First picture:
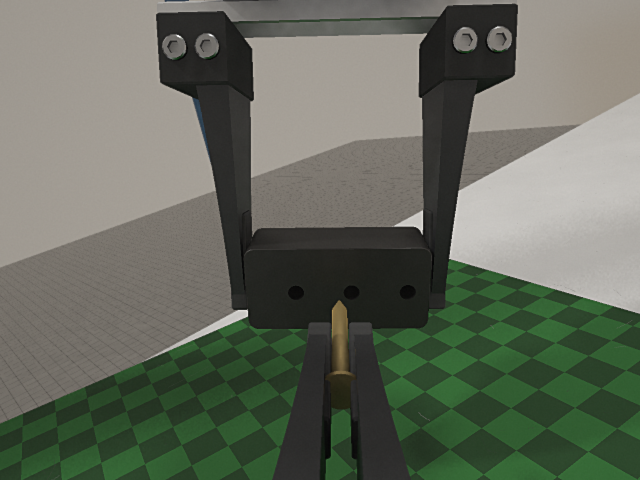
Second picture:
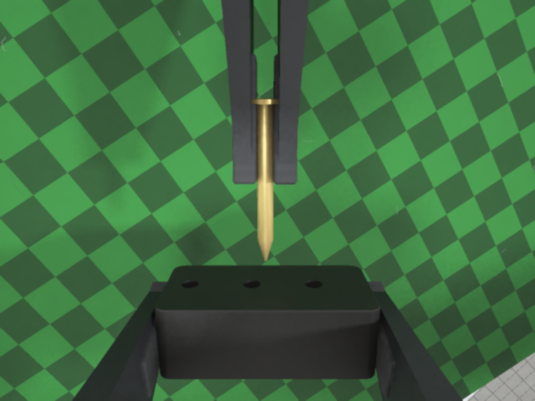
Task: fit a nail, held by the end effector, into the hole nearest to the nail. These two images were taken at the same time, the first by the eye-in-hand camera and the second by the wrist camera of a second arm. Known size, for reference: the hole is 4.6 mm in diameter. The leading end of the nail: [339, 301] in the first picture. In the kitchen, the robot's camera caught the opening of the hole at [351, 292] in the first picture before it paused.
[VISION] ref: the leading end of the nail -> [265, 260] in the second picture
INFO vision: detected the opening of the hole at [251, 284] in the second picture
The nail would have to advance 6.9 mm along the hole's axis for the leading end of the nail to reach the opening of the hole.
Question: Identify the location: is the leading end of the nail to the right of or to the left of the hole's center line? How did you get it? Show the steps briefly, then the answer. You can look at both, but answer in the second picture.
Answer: Tip at [265, 260], hole at [251, 284]
Gap along the axis ≈ 6.9 mm
Pushed straight in, it lands at [265, 285]
Its miss has a component of 13.9 px right
Scale that way ≈ 3.91 px/mm
Offset = 13.9 / 3.91 = 3.6 mm
Answer: right
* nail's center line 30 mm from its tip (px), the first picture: [340, 364]
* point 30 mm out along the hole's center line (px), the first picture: [355, 350]
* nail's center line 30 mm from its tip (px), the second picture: [265, 140]
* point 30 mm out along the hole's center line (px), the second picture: [250, 169]
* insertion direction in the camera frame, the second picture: [0.00, 0.96, 0.26]
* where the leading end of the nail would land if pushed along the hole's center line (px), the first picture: [339, 290]
